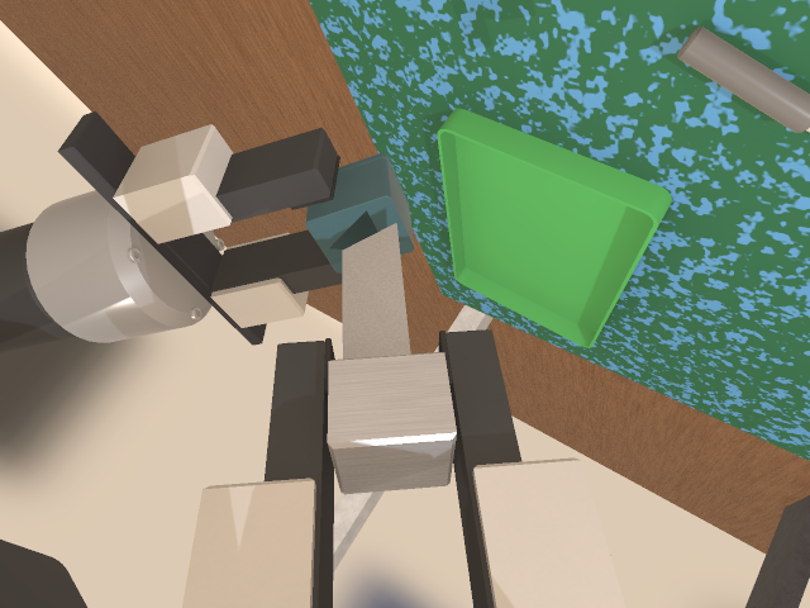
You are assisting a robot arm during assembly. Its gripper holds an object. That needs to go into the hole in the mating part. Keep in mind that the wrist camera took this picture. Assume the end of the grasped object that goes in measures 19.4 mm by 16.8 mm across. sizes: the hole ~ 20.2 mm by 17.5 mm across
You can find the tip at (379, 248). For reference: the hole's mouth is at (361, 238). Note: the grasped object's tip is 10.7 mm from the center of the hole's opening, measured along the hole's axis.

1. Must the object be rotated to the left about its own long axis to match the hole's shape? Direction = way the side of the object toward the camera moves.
yes
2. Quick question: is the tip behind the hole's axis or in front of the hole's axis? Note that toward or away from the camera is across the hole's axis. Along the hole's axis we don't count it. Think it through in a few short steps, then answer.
Tip at (379, 248), hole at (361, 238)
Gap along the axis ≈ 10.7 mm
Pushed straight in, it lands at (377, 224)
Its miss has a component of 12.7 px toward the viewer
Scale that way ≈ 2.35 px/mm
Offset = 12.7 / 2.35 = 5.4 mm
Answer: in front
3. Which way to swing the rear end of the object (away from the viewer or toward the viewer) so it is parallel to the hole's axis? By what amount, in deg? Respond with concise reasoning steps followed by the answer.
If it were straight, the object would be seen about 44° from end-on
It's seen about 44° from end-on
Its rear end leans 44 - 44 = 0°
Answer: 0°
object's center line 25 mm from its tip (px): (383, 311)
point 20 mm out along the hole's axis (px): (363, 283)
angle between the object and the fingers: 0°
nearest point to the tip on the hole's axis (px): (362, 261)
